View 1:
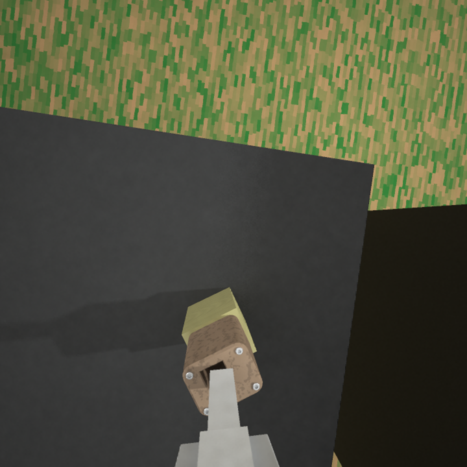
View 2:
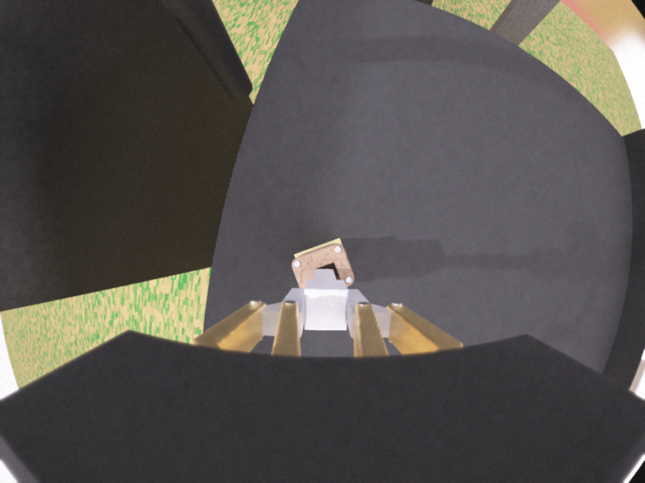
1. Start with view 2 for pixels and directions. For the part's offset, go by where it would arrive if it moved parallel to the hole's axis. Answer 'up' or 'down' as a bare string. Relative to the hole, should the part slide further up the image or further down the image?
up

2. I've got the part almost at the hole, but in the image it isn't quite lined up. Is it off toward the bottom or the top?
bottom

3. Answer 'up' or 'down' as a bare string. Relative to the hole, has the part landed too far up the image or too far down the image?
down

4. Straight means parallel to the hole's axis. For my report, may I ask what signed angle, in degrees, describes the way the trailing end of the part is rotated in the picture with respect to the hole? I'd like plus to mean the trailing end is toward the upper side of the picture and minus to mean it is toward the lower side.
-2°

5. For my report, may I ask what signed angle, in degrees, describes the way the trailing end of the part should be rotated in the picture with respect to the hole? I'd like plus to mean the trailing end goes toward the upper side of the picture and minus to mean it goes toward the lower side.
+2°

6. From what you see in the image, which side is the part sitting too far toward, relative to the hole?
The left

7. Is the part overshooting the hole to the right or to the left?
left

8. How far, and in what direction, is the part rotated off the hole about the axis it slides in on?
21 degrees clockwise

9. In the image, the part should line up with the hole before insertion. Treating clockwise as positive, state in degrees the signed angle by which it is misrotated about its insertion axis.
+21°

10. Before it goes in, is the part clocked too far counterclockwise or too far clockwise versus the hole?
clockwise
